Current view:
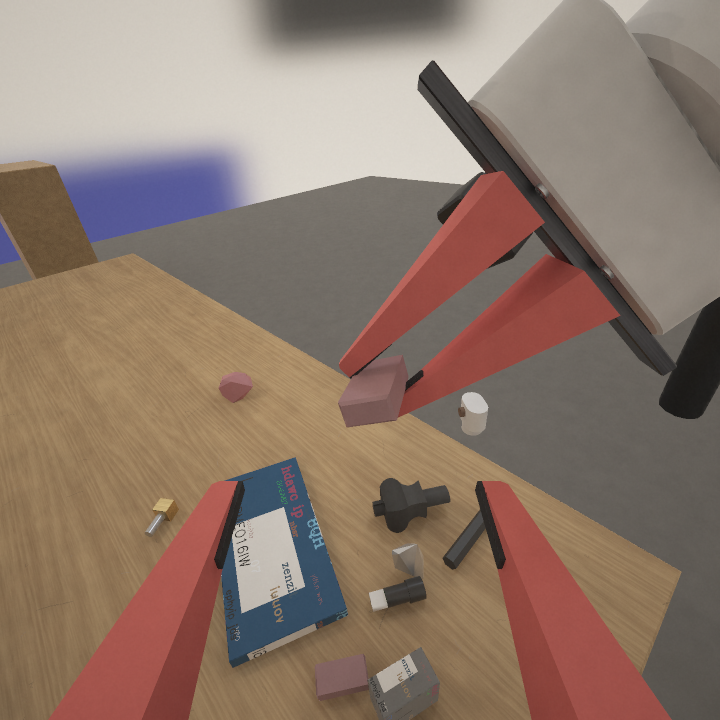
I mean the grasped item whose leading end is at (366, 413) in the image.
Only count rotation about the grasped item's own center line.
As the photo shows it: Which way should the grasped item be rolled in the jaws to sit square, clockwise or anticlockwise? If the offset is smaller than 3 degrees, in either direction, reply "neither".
anticlockwise
